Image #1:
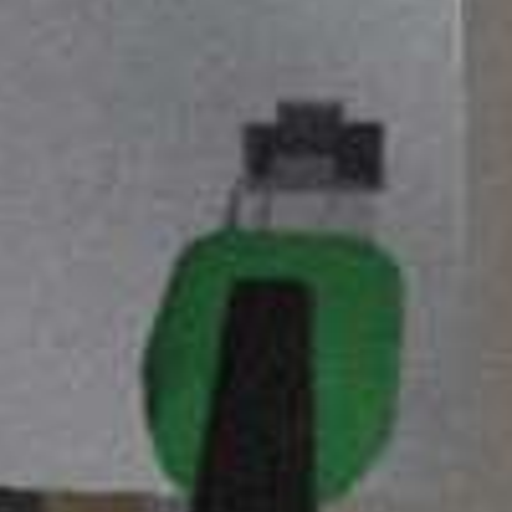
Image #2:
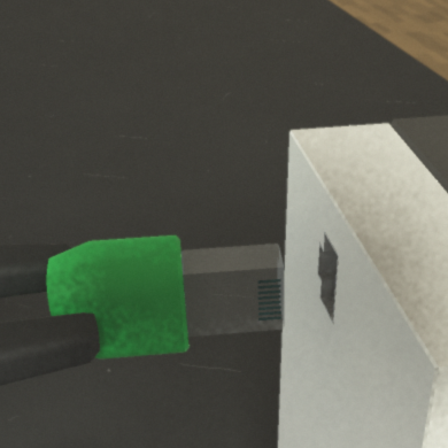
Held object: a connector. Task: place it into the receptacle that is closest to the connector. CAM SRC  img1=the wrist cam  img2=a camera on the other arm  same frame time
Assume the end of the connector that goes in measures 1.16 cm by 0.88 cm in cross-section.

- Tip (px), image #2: (281, 286)
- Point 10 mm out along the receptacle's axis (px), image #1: (307, 220)
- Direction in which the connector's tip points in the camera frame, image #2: [0.99, -0.08, 0.11]
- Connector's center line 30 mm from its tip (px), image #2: (85, 301)
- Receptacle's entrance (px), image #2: (329, 277)
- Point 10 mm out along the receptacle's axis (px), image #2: (267, 284)
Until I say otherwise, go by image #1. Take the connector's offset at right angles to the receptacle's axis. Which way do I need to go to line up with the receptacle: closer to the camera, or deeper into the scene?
Closer to the camera.
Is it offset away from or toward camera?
Away
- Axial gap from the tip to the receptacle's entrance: 7.9 mm
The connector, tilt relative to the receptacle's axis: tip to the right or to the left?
Right
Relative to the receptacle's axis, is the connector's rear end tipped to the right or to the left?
Left
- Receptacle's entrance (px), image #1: (313, 158)
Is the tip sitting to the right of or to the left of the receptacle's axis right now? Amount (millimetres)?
Left, 0.1 mm
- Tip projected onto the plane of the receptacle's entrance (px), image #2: (330, 281)
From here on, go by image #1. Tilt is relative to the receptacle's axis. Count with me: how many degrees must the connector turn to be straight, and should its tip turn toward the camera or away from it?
6 degrees, toward the camera.
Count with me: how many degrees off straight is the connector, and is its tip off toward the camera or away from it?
6 degrees, away from the camera.
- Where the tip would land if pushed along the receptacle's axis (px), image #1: (311, 165)
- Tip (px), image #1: (306, 213)
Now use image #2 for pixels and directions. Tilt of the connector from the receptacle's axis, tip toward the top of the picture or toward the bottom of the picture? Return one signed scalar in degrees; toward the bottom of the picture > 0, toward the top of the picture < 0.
2
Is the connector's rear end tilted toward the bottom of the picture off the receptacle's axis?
No
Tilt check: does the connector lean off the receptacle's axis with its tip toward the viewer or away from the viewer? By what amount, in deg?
Toward, 7 deg
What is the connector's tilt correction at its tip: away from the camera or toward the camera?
The tip needs 7° away from the camera.
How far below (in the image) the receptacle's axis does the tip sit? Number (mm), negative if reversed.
0.6
